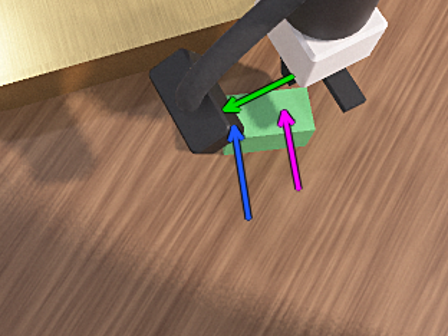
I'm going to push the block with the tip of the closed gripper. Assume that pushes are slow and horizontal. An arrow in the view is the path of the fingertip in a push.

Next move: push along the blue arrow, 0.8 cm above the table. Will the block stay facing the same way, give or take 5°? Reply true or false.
false
